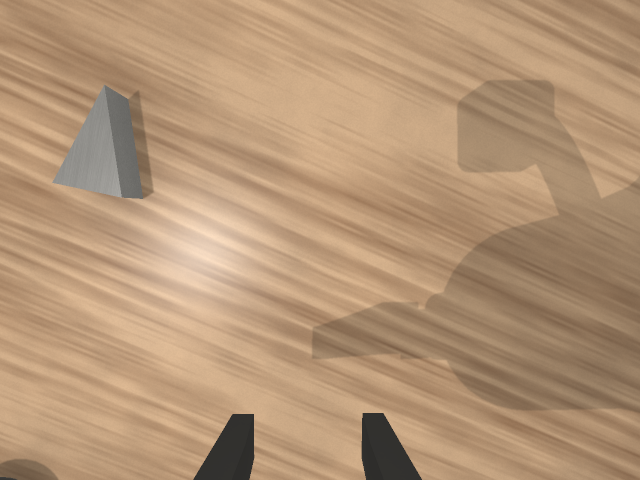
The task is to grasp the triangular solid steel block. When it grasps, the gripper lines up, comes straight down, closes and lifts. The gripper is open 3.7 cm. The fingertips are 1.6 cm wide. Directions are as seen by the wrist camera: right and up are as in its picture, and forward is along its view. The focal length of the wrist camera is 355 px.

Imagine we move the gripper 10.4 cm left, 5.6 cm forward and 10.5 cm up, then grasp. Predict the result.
It's held firmly, and lifts cleanly.

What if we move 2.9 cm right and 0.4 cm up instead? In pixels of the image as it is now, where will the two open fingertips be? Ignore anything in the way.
(338, 425) and (445, 424)
